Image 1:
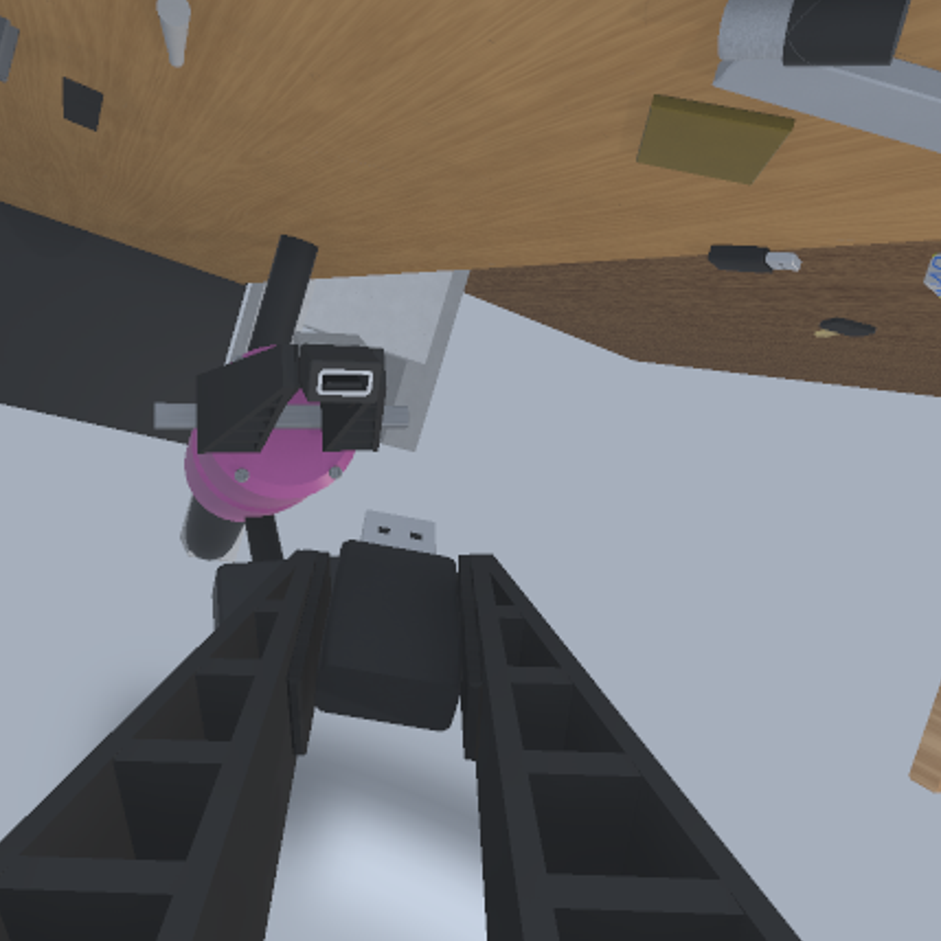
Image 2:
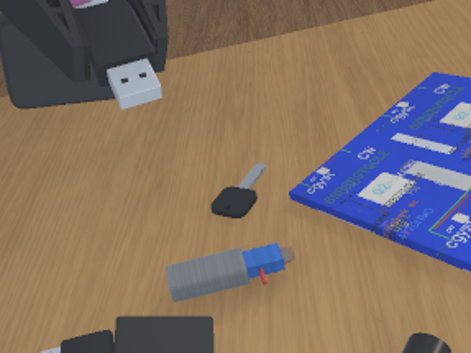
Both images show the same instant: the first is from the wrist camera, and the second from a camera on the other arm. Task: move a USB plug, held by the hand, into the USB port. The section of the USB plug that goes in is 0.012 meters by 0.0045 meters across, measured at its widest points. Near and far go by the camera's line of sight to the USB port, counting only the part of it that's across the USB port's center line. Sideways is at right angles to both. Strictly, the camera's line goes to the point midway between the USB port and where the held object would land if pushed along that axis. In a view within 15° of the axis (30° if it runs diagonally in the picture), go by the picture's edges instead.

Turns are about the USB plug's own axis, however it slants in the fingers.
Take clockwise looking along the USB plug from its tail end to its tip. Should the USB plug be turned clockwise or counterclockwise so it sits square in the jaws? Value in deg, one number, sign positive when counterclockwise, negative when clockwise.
10.6

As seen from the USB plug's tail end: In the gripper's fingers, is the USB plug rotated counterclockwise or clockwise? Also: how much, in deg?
10.6° clockwise

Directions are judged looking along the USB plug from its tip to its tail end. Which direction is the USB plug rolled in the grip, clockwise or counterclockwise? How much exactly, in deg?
10.6° counterclockwise
